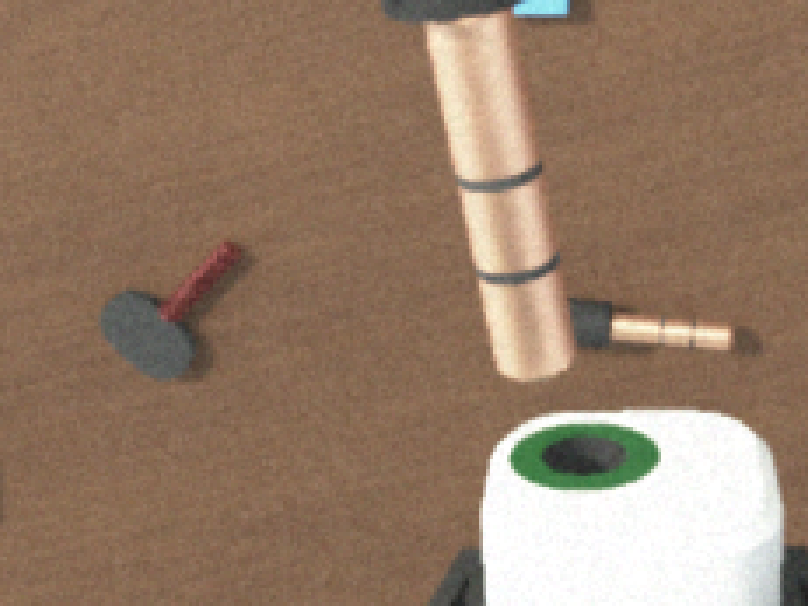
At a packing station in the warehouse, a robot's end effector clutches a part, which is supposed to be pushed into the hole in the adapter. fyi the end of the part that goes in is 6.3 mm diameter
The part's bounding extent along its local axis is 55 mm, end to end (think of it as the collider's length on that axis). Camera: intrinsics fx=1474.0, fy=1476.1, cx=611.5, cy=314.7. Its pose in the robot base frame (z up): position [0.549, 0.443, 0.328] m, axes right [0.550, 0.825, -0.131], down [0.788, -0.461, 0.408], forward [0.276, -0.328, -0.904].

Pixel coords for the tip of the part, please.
[538, 367]
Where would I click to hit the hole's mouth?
[584, 455]
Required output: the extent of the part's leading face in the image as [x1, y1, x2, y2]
[510, 353, 566, 382]
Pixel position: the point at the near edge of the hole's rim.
[585, 476]
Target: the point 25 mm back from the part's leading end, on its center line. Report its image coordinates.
[478, 64]
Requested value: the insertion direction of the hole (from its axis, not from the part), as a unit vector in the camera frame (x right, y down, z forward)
[0.02, 0.93, 0.37]
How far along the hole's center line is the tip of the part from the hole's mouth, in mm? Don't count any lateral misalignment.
7.6 mm
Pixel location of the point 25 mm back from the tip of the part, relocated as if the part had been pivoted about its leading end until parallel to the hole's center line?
[526, 50]
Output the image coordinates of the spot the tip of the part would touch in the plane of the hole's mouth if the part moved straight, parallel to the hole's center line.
[541, 453]
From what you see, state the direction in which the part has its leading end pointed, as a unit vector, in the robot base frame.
[0.90, -0.43, -0.09]
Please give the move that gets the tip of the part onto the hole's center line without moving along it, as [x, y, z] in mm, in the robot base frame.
[1.9, 2.9, 0.0]
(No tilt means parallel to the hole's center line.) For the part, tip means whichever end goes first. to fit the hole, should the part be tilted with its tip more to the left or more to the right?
left
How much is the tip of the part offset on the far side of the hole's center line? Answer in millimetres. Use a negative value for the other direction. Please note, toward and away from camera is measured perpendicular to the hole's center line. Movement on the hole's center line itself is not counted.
+0.6
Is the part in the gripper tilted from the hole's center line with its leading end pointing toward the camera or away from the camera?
Away
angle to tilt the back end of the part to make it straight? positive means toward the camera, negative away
-6.0°
